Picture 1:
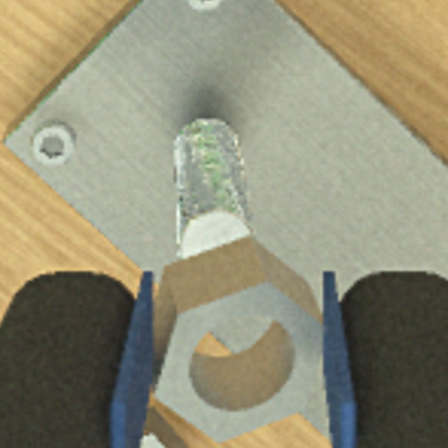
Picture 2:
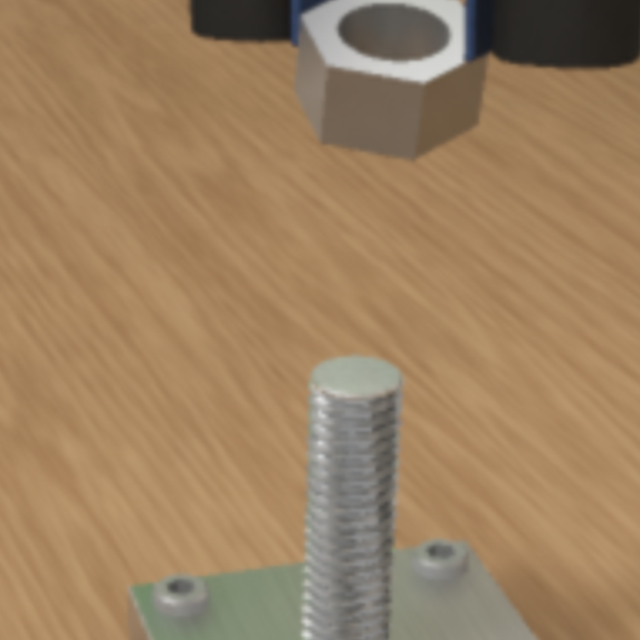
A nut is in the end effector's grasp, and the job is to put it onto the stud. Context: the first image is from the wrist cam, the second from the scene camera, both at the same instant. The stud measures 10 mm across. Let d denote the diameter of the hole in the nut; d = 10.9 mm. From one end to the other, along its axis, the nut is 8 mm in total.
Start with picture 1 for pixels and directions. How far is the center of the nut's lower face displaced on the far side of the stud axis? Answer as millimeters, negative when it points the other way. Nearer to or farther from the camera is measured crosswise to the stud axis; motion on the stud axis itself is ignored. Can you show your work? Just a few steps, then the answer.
Picture 1: leading end at (225, 311), stud at (217, 247)
Picture 2: leading end at (385, 111), stud at (356, 374)
Let g be the gap along the axis, d the offset away from picture 1's camera, and s the offset to the right in picture 1
s ≈ 0.2 mm
In picture 1 it looks 6.4 mm out along the axis: 0.4 g + 0.92 d = 6.4
In picture 2 it looks 25.5 mm out along the axis: 0.9 g - 0.4 d - 0.16 s = 25.5
Solving: g = 26.4 mm, d = -4.5 mm
Answer: -4.5
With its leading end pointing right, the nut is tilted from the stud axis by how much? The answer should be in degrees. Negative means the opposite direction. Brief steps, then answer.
Leading end at (225, 311)
10 mm back along its center line: (245, 373)
If it were straight, that would be at (230, 358)
The difference has a component of 14.0 px right
At about 10.15 px/mm, that's 14.0 / 10.15 = 1.4 mm
Its tail end leans asin(1.4 / 10) = 8° that way, so its leading end points left
Answer: -8
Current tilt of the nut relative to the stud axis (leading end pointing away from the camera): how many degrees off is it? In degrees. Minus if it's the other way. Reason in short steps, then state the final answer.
Leading end at (225, 311)
10 mm back along its center line: (245, 373)
If it were straight, that would be at (230, 358)
The difference has a component of 17.7 px farther from the camera
At about 9.78 px/mm, that's 17.7 / 9.78 = 1.8 mm
Its tail end leans asin(1.8 / 10) = 10° that way, so its leading end points closer to the camera
Answer: -10
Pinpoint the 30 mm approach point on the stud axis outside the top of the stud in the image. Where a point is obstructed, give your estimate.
(229, 369)
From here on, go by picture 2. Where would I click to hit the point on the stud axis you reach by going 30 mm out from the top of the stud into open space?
(367, 86)
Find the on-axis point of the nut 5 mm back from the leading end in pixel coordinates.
(390, 65)
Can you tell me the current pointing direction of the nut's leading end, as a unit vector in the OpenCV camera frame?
[-0.02, 0.68, 0.73]
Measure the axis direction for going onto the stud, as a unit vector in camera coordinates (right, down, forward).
[0.02, 0.83, 0.56]
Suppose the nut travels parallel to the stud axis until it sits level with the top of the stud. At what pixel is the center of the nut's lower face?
(374, 358)
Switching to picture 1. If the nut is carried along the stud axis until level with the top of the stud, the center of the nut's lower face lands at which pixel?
(215, 213)
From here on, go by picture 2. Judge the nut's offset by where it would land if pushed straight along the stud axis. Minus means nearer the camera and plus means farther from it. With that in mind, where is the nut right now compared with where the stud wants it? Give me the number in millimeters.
+4.1 mm
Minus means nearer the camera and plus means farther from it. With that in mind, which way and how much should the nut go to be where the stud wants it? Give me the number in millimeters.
-4.1 mm
